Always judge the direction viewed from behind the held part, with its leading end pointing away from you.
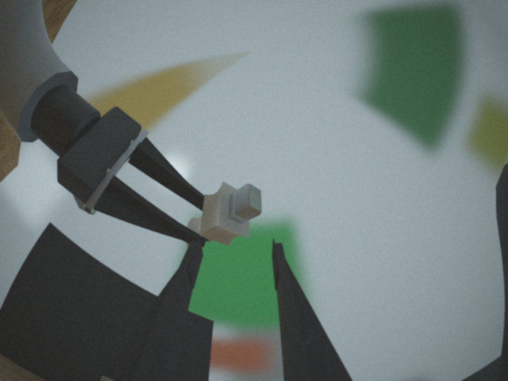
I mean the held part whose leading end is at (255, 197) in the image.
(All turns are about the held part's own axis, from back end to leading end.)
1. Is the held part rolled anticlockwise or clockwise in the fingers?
Clockwise
